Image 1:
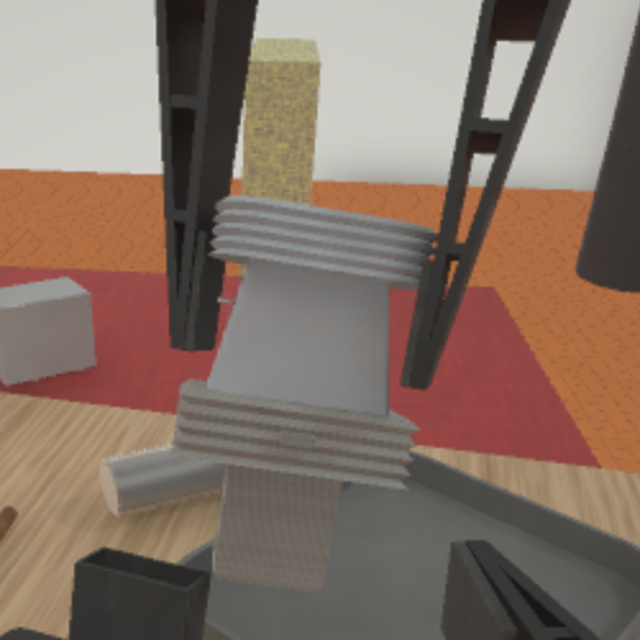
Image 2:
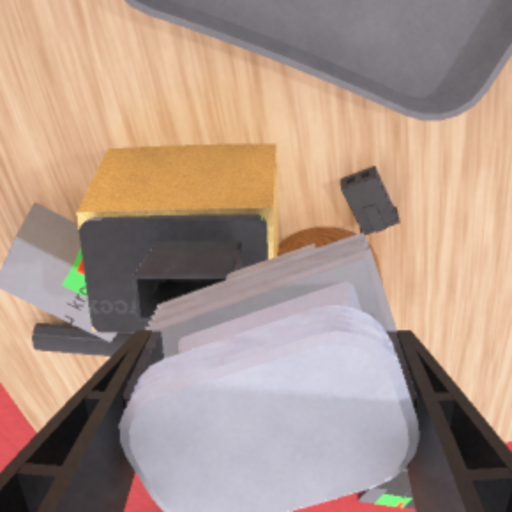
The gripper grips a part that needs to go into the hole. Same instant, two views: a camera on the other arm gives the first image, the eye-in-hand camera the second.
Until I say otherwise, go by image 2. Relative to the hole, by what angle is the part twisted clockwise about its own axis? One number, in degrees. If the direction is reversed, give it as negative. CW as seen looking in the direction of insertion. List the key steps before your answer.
Across its tip, its midline runs from (237, 289) to (318, 261)
Matched to the hole, that would run from (234, 275) to (321, 275)
So it's rolled about 20° anticlockwise
Answer: -20

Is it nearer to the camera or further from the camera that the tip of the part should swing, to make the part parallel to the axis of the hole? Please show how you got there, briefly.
If it were straight, the part would be seen about 21° from end-on
It's seen about 19° from end-on
Its back end leans 21 - 19 = 2° nearer to the camera, so its tip points further from the camera
Answer: nearer

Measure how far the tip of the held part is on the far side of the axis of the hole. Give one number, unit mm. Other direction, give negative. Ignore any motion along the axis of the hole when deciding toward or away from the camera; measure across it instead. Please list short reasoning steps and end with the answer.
Image 2: tip at (277, 275), hole at (183, 298)
Image 1: tip at (265, 578), hole at (144, 567)
Let g be the gap along the axis, d the offset away from image 2's camera, and s the offset to the right in image 2
s ≈ 22.9 mm
In image 2 it looks -15.3 mm out along the axis: 0.43 g + 0.89 d - 0.15 s = -15.3
In image 1 it looks 0.4 mm out along the axis: 0.94 g - 0.27 d - 0.21 s = 0.4
Solving: g = 1.5 mm, d = -14.1 mm
Answer: -14.1

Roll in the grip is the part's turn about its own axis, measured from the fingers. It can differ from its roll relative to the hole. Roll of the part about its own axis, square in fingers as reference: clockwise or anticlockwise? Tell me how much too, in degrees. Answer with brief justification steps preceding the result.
Across its tip, its midline runs from (237, 289) to (318, 261)
Square in the fingers, that would run from (234, 275) to (321, 275)
So it's rolled about 20° anticlockwise
Answer: anticlockwise, 20°

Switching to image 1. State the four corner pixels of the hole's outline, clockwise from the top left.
(81, 561), (104, 548), (205, 572), (187, 587)

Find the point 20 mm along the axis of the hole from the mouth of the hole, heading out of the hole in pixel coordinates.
(154, 480)

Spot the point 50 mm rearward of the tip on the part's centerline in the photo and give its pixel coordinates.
(304, 350)

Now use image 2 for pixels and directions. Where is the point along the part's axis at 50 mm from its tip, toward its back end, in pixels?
(272, 364)

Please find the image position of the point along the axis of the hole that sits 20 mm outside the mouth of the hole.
(169, 331)

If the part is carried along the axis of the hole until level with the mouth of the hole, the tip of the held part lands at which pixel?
(277, 273)

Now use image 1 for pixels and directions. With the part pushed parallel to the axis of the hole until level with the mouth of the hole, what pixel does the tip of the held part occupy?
(264, 584)
